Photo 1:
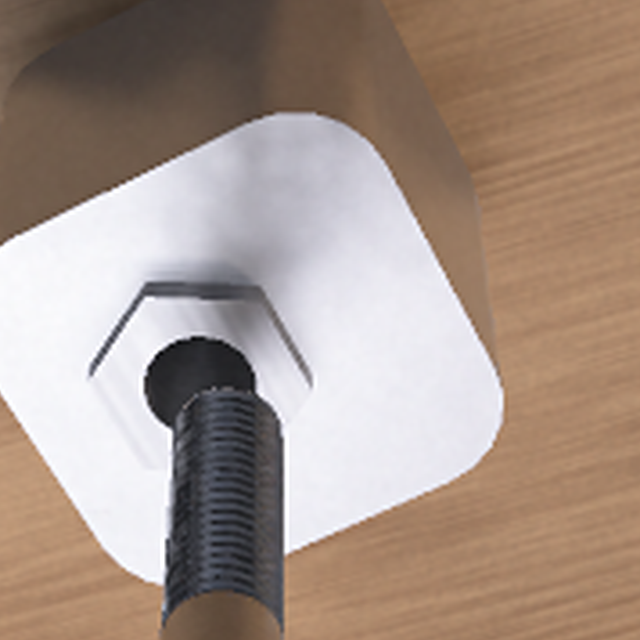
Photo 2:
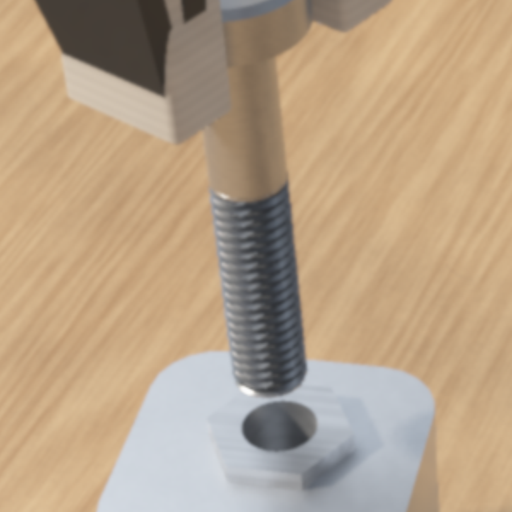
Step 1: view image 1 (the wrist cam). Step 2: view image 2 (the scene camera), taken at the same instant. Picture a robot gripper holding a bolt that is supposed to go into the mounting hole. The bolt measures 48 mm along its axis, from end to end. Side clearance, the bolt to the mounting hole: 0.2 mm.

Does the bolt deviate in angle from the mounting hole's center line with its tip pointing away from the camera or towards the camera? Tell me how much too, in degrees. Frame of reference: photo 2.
0°

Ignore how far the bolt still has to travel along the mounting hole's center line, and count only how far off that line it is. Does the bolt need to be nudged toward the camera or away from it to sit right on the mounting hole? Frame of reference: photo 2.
Away from it

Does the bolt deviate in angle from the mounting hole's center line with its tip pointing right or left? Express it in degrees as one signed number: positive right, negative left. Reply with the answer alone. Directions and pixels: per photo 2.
0

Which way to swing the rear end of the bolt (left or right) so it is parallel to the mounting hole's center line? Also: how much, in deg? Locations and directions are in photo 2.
0°
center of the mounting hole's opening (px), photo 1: (200,387)
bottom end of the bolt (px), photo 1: (228,434)
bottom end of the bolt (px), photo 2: (270,375)
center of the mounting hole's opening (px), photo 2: (279,425)
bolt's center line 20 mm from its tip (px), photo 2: (253,220)
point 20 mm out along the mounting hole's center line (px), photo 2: (264,280)
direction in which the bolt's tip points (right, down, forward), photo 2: [0.07, 0.79, 0.61]
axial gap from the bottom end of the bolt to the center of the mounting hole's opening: 10 mm
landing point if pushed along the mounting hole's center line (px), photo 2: (277,443)
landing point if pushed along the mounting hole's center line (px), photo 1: (230,366)
